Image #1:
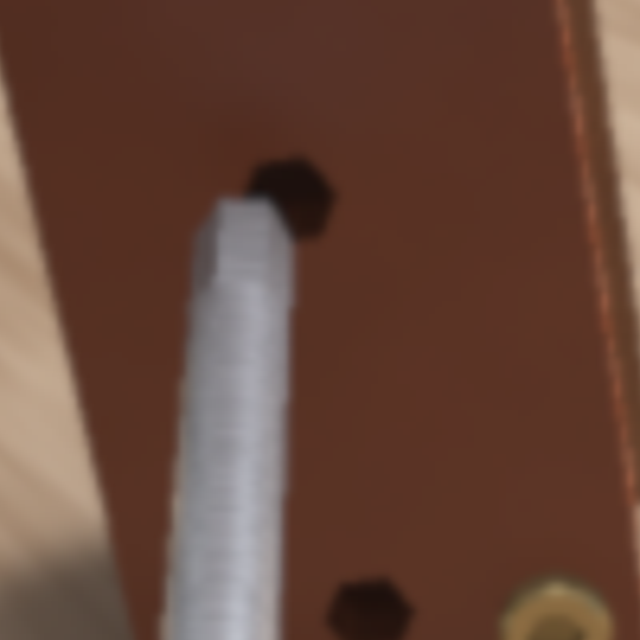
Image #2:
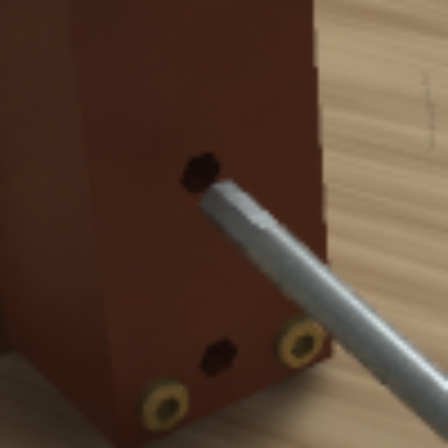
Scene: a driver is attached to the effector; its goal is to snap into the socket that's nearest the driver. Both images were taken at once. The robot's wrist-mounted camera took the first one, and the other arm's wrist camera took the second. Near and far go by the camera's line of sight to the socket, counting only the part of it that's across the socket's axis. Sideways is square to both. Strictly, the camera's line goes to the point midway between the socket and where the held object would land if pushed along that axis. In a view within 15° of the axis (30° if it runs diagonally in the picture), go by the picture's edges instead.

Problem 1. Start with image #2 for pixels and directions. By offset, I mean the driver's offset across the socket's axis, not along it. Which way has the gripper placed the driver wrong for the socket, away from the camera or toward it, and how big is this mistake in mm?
Toward the camera, 2.0 mm.
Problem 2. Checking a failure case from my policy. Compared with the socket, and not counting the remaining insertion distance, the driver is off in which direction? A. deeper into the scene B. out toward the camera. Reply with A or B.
B
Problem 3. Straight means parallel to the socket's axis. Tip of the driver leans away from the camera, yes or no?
No
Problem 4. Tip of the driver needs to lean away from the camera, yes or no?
Yes
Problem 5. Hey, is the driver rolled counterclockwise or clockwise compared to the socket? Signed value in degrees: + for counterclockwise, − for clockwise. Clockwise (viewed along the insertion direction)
-14
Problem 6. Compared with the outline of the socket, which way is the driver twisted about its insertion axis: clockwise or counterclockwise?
It's twisted clockwise.
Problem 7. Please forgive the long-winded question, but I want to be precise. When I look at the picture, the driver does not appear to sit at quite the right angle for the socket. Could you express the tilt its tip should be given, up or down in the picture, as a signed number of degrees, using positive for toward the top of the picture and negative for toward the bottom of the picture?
-3°
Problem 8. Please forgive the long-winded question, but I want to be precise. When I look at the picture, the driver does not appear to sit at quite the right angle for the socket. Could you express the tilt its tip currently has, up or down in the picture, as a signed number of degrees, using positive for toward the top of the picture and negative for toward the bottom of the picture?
+3°
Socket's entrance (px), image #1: (288, 201)
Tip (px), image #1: (243, 236)
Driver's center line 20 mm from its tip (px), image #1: (233, 422)
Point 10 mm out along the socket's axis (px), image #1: (283, 273)
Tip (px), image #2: (216, 198)
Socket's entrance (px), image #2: (201, 173)
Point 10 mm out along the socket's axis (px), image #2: (250, 213)
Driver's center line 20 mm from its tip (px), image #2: (321, 294)
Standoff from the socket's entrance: 0.0065 m
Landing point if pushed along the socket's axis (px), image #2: (184, 173)
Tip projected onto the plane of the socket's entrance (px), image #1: (248, 191)
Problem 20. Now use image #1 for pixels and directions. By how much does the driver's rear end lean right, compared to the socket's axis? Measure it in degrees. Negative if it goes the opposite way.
1
